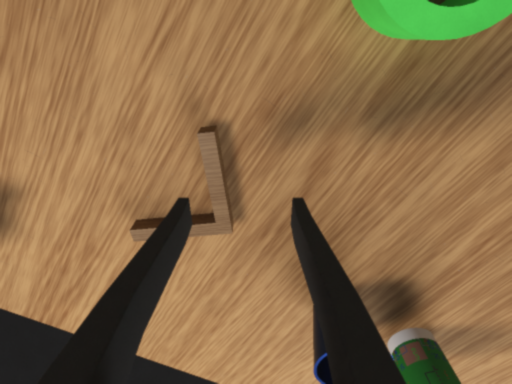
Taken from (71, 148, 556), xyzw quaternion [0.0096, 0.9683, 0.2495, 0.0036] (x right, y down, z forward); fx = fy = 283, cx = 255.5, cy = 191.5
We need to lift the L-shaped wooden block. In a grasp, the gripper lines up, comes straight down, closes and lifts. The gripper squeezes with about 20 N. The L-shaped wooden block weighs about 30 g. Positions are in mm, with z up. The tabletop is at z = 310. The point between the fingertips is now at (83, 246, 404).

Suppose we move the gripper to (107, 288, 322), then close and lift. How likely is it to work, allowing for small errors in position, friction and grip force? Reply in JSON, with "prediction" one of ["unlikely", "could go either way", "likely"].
{"prediction": "likely"}

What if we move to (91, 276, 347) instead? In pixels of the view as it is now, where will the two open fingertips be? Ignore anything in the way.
(199, 205) and (273, 205)

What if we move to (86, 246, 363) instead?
(197, 182) and (281, 182)

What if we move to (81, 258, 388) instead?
(200, 214) and (291, 214)

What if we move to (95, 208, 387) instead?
(169, 145) and (271, 145)

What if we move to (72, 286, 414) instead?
(212, 269) and (308, 269)

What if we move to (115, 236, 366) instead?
(156, 173) and (243, 173)

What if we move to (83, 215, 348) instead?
(200, 136) and (285, 136)

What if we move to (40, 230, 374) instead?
(258, 168) and (350, 168)
